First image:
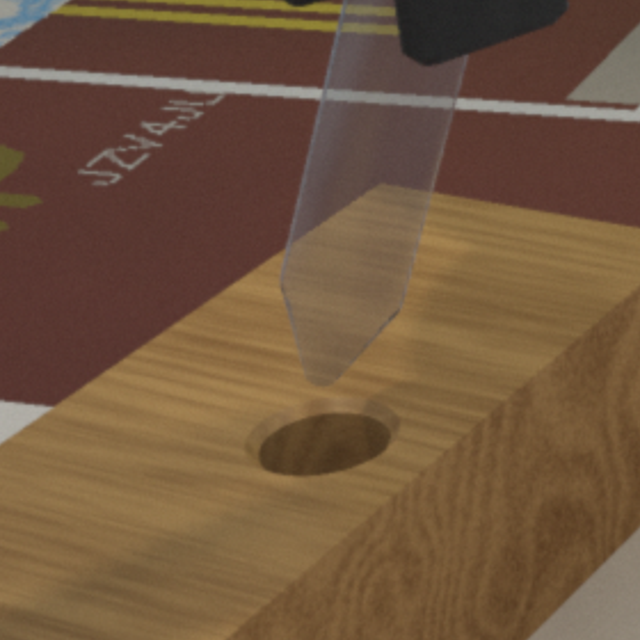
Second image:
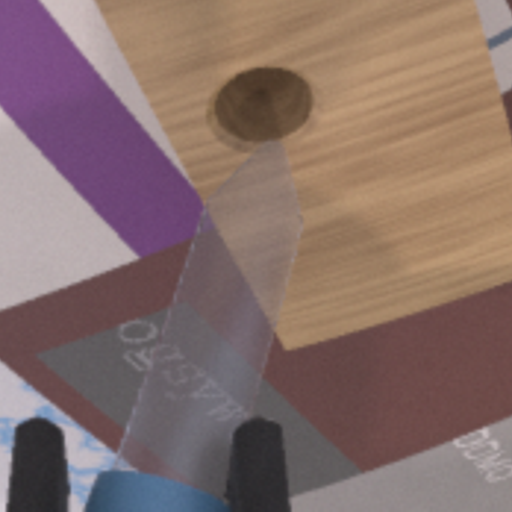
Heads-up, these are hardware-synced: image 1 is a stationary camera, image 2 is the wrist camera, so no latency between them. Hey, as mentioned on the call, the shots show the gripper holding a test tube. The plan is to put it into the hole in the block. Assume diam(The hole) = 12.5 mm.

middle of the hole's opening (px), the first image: (322, 435)
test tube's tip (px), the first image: (320, 377)
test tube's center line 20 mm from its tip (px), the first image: (363, 202)
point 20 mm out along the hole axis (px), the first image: (290, 246)
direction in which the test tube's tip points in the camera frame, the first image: [-0.30, 0.81, 0.51]
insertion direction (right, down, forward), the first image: [0.06, 0.89, 0.45]
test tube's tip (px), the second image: (274, 147)
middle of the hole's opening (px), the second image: (265, 111)
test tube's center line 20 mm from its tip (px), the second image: (232, 286)
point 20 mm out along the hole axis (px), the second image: (281, 226)
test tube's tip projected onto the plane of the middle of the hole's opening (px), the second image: (269, 117)
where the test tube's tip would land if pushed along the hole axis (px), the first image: (329, 429)
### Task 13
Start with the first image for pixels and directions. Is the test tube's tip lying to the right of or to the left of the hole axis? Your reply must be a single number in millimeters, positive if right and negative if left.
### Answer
1
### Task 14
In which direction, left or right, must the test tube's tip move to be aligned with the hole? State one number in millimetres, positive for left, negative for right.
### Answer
1
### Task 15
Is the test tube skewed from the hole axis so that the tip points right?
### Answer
no
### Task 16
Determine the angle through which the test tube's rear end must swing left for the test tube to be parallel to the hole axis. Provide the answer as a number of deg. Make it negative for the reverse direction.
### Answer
18
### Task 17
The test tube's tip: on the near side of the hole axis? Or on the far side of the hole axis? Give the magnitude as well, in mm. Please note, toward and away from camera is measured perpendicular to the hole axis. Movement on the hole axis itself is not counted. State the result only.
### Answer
1 mm to the far side
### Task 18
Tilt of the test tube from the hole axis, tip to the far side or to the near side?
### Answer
far side
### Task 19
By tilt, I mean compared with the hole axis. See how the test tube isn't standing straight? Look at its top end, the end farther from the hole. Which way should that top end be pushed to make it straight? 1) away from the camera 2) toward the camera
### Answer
1
